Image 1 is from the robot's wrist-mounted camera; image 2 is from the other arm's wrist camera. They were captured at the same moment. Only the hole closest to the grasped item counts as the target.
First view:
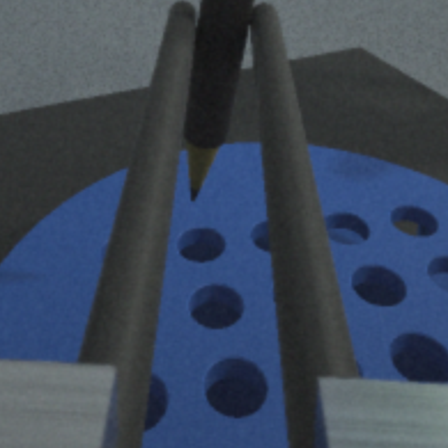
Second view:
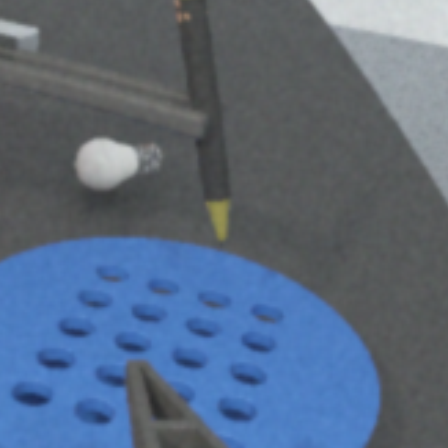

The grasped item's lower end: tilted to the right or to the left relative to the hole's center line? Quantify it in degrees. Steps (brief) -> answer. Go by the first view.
Lower end at [193, 199]
50 mm back along its center line: [222, 30]
If it were straight, that would be at [194, 1]
The difference has a component of 28.1 px to the right
At about 4.76 px/mm, that's 28.1 / 4.76 = 5.9 mm
Its top leans asin(5.9 / 50) = 7° that way, so its lower end points to the left
Final answer: 7° left
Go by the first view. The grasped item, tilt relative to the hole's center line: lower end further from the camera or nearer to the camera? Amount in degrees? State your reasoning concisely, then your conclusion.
If it were straight, the grasped item would be seen about 53° from end-on
It's seen about 40° from end-on
Its top leans 53 - 40 = 13° nearer to the camera, so its lower end points further from the camera
Final answer: 13° further
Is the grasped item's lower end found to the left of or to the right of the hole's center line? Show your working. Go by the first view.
Lower end at [193, 199], hole at [215, 304]
Gap along the axis ≈ 29.5 mm
Pushed straight in, it lands at [192, 302]
Its miss has a component of 23.1 px to the left
Scale that way ≈ 4.03 px/mm
Offset = 23.1 / 4.03 = 5.7 mm
Final answer: Left
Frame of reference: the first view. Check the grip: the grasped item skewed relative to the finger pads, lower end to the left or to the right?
Left
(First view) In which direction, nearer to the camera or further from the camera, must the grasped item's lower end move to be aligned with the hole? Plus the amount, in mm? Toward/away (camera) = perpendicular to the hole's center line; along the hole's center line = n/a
0.5 mm nearer
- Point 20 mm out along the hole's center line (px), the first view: [216, 235]
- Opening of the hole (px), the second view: [203, 326]
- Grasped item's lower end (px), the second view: [223, 251]
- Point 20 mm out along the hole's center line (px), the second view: [212, 280]
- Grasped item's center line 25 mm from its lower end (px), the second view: [216, 188]
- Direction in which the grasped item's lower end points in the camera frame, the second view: [0.21, 0.82, 0.53]
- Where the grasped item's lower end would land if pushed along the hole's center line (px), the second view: [210, 319]
